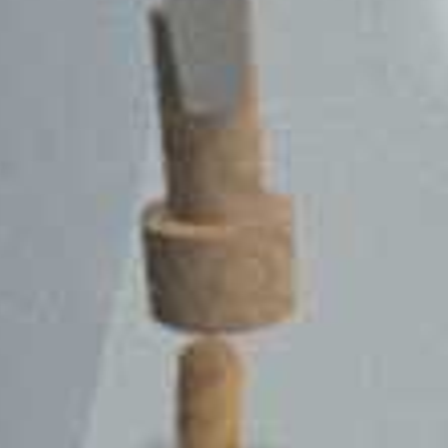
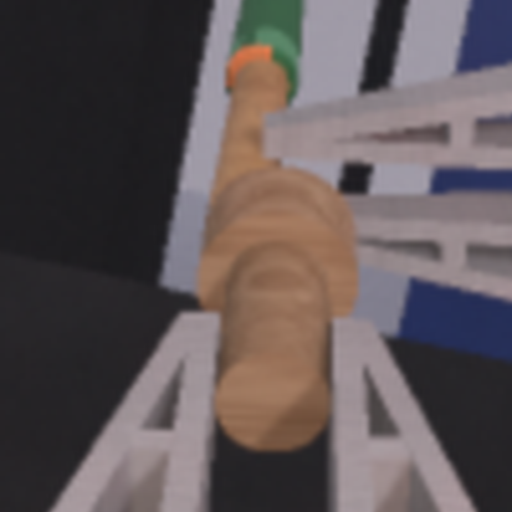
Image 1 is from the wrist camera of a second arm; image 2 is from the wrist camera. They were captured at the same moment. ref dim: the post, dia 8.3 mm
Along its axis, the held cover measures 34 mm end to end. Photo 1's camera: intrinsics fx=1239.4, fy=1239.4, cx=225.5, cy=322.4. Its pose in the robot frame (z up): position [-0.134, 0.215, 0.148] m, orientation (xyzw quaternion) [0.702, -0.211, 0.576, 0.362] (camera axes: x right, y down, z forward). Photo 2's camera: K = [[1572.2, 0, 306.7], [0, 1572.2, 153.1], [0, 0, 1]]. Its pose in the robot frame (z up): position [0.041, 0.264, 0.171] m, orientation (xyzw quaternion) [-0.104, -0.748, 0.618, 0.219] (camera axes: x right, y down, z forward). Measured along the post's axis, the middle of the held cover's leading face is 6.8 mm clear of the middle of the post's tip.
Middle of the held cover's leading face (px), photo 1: [223, 305]
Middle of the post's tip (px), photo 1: [211, 342]
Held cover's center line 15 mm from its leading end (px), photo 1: [213, 181]
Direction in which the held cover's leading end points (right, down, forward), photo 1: [0.07, 0.91, 0.40]
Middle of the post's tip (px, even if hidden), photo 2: [241, 220]
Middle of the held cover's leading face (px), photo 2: [279, 233]
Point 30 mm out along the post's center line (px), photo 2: [225, 331]
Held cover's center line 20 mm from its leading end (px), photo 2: [276, 325]
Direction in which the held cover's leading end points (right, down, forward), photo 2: [0.00, -0.42, 0.91]
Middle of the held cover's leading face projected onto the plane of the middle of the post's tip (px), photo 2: [281, 211]
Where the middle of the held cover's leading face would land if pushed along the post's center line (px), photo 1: [221, 359]
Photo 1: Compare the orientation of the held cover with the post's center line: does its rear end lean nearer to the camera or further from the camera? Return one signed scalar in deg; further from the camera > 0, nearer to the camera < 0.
-0.8
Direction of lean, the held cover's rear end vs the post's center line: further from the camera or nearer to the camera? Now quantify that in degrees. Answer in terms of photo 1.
0.8° nearer
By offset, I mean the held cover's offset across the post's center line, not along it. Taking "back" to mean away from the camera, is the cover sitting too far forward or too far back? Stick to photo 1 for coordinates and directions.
too far forward
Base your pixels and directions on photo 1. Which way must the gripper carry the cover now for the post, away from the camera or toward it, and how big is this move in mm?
Away from the camera, 4.7 mm.
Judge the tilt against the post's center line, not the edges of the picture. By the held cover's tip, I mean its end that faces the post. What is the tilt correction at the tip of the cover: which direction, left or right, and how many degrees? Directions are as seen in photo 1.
Left, 5.7°
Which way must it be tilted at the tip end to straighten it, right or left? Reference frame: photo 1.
left
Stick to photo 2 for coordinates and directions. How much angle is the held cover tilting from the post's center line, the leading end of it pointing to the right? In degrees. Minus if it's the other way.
-1.3
